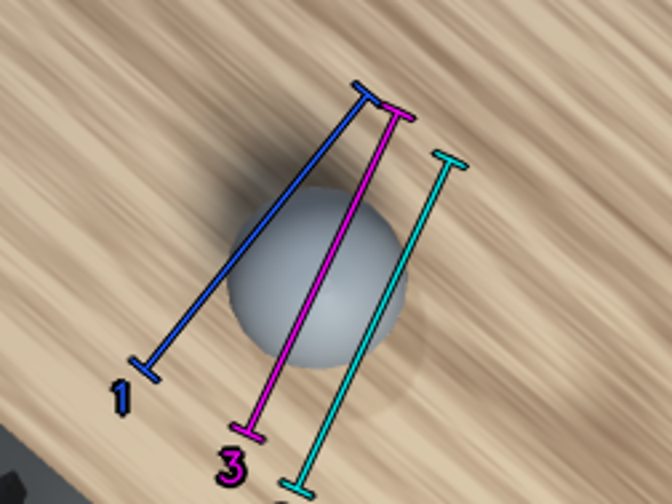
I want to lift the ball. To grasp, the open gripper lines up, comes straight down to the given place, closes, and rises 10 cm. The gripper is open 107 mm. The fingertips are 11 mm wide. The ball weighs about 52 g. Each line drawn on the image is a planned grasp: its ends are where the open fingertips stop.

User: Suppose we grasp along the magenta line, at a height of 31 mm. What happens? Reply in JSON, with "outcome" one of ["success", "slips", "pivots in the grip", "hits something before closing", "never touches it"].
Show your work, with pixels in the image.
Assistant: Open fingertips: [247, 433] and [397, 111]
Way in: clear.
The fingers overlap it by 24 mm from their tips.
Width at the pads: 53 mm
Once gripped, the pads press on it about 10° from head-on.
Weight: about 52 g
Center of mass: [316, 277], 1 mm horizontally from the middle of where it's gripped
The pads can hold that.
Answer: {"outcome": "success"}
